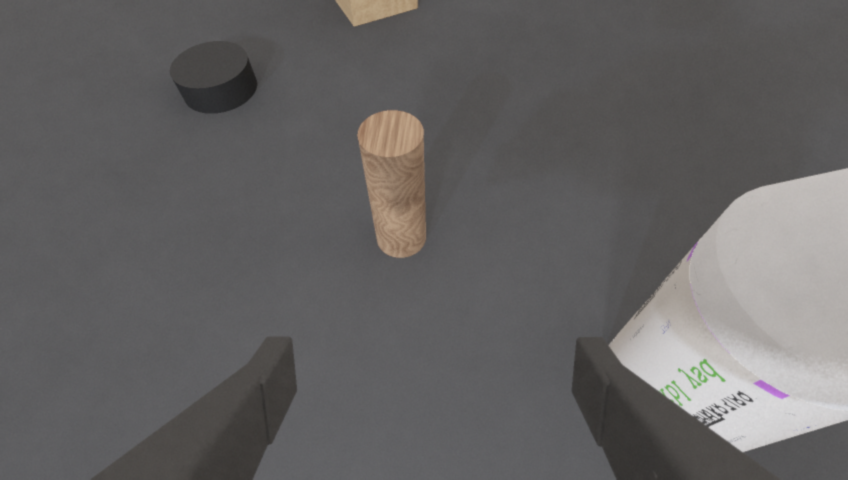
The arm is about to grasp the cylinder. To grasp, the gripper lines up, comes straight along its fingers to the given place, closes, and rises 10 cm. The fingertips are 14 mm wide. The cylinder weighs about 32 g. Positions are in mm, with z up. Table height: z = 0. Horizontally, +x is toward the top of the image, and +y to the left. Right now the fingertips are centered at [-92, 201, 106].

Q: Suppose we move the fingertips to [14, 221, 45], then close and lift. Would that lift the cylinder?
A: Yes

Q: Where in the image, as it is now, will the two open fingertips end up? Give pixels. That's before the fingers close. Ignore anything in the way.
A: [320, 196] and [465, 195]

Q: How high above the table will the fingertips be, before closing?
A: 45 mm
